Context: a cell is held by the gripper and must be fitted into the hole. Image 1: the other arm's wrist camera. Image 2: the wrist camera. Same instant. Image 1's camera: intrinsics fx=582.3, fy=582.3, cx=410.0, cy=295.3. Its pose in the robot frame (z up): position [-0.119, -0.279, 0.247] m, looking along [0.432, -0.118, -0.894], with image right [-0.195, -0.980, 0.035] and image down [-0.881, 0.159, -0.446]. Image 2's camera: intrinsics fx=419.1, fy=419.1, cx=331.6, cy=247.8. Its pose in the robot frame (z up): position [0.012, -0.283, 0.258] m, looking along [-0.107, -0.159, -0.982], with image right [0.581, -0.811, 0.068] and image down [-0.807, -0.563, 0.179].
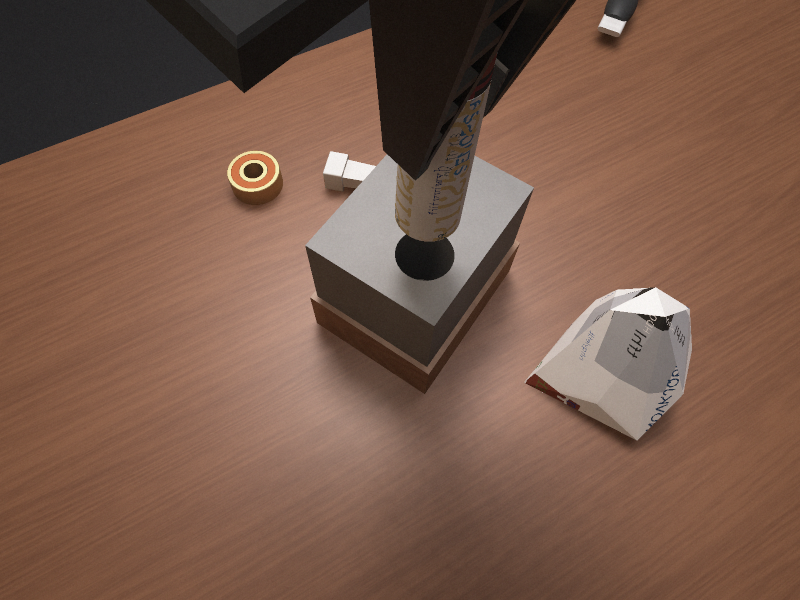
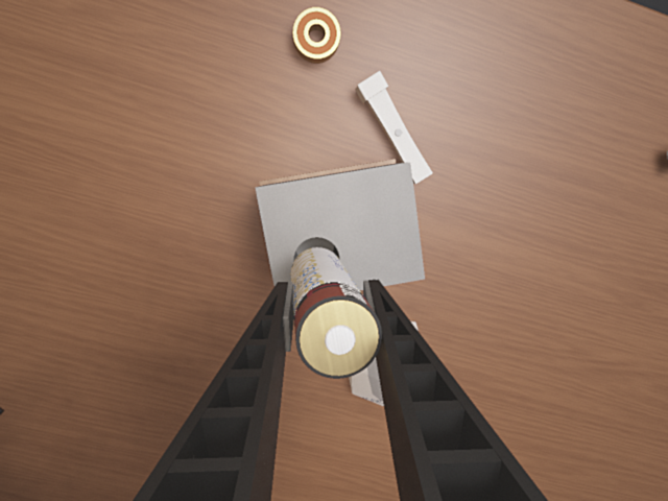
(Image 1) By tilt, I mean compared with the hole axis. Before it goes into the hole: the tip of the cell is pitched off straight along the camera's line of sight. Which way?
Toward the lens
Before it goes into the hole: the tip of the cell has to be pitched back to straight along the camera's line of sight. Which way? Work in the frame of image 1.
Away from the lens
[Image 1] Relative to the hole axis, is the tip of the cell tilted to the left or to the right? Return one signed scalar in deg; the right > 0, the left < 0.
-1
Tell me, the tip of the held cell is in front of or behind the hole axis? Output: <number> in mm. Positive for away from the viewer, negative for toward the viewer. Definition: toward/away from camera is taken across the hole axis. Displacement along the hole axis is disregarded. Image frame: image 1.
-1
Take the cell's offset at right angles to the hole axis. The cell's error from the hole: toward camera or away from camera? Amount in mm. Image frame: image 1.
Toward camera, 1 mm.
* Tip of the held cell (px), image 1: (427, 215)
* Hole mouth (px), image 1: (424, 254)
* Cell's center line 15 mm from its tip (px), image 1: (431, 184)
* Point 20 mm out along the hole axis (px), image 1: (428, 223)
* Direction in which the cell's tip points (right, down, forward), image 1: [-0.06, 0.48, 0.87]
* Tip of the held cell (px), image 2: (317, 273)
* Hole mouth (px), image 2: (316, 259)
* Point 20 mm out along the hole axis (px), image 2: (318, 269)
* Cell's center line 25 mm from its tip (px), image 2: (322, 289)
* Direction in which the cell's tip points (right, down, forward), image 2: [-0.11, -0.17, 0.98]
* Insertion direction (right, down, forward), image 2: [-0.07, -0.18, 0.98]
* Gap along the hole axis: 26 mm
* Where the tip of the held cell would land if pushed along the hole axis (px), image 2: (315, 259)
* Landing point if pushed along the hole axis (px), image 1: (423, 255)
